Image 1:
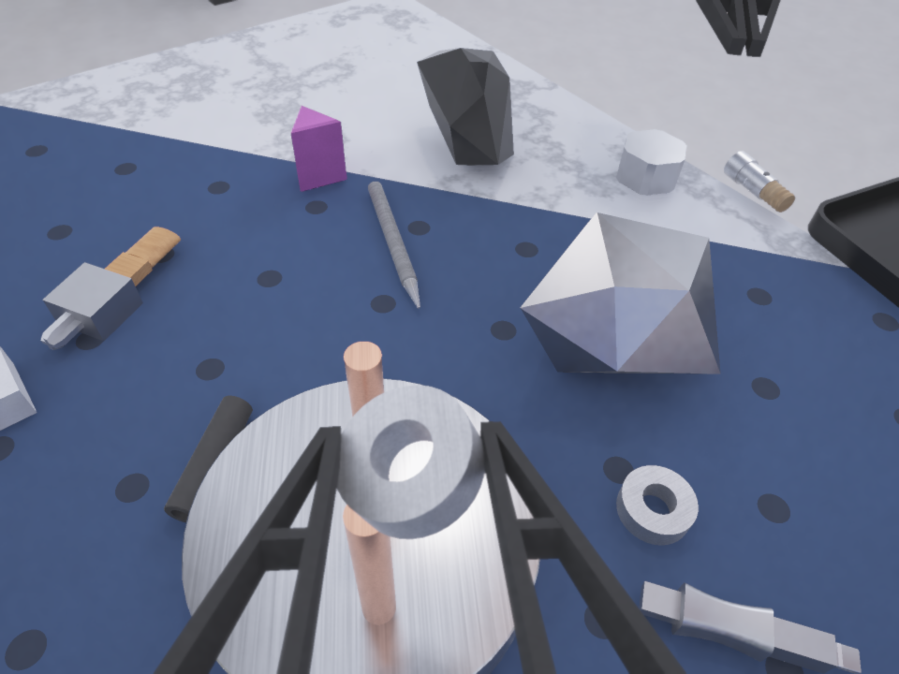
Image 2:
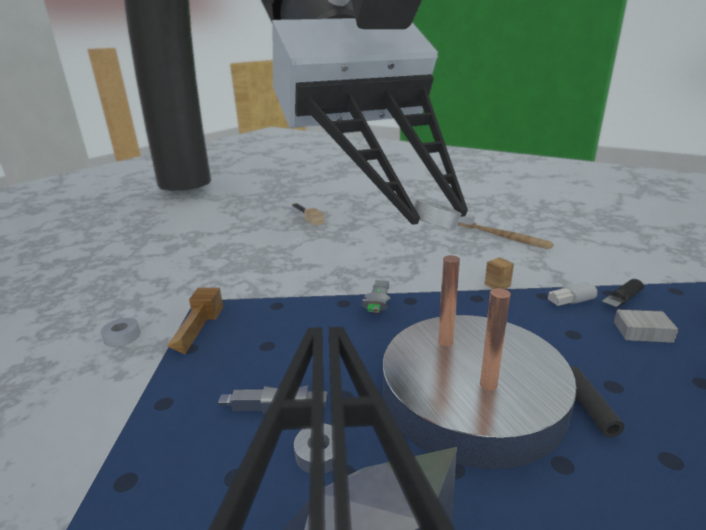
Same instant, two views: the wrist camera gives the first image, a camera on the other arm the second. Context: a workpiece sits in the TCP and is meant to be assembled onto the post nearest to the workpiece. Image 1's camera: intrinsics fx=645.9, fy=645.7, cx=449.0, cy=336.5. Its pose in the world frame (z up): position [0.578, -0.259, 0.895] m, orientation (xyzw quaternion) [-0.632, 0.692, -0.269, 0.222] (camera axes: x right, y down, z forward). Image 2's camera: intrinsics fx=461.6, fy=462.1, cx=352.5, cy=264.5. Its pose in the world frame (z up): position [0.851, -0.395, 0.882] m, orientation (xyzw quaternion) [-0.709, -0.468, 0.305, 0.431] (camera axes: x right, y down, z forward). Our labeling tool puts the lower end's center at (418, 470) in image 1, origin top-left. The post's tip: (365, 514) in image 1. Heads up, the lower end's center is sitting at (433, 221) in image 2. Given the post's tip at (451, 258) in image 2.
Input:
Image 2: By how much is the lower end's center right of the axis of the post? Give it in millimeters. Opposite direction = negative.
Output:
-11.6

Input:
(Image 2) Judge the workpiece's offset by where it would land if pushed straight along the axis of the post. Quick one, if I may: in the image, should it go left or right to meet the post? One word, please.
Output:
right

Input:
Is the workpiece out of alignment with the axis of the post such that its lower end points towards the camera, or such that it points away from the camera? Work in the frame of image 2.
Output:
Towards

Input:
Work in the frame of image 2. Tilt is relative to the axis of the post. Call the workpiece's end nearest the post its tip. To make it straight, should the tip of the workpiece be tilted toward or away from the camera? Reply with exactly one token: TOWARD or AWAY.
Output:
AWAY

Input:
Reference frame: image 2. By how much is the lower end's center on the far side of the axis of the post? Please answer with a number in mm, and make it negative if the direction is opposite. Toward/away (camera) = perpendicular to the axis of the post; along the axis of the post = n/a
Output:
-3.2

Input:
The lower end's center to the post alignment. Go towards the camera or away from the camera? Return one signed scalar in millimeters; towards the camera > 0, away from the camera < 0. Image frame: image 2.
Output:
-3.2
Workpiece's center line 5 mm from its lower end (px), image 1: (409, 459)
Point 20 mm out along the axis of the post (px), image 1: (358, 469)
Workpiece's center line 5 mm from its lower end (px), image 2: (436, 213)
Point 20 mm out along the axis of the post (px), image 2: (453, 227)
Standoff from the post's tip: 24.4 mm
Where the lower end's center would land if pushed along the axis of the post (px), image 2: (431, 260)
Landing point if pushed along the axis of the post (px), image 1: (419, 526)

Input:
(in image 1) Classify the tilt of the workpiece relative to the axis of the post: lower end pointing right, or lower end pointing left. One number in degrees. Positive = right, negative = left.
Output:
21
